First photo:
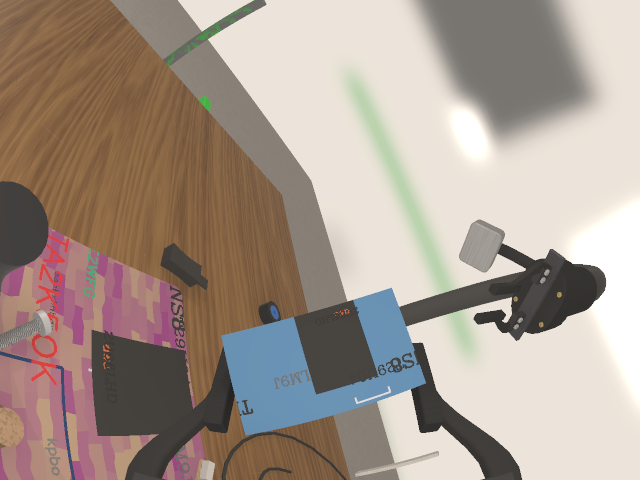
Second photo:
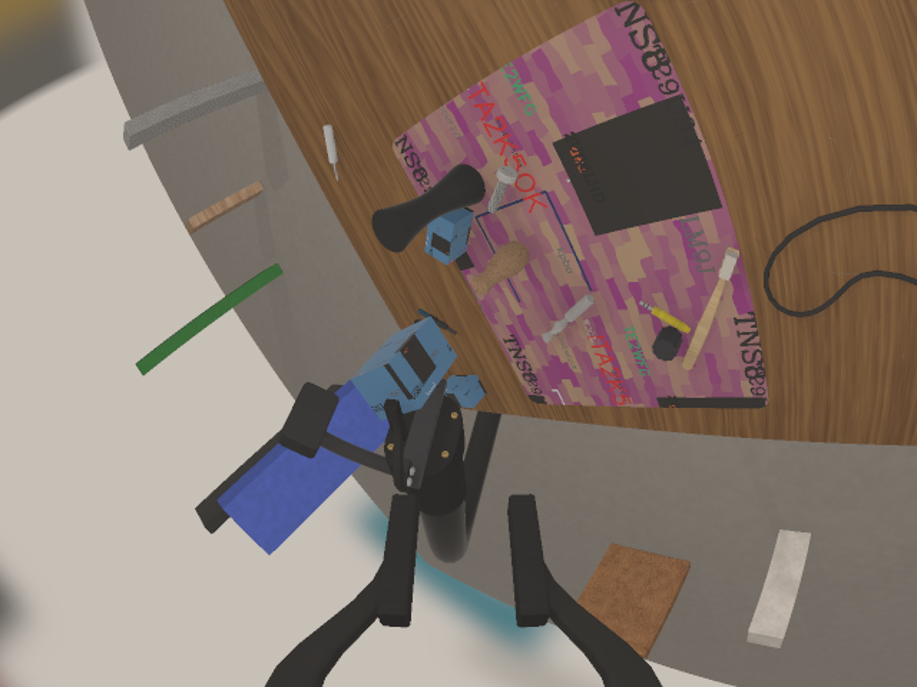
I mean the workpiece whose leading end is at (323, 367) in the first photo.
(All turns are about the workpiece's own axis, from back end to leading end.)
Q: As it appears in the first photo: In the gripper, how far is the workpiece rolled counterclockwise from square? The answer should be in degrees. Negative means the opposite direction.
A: +16.4
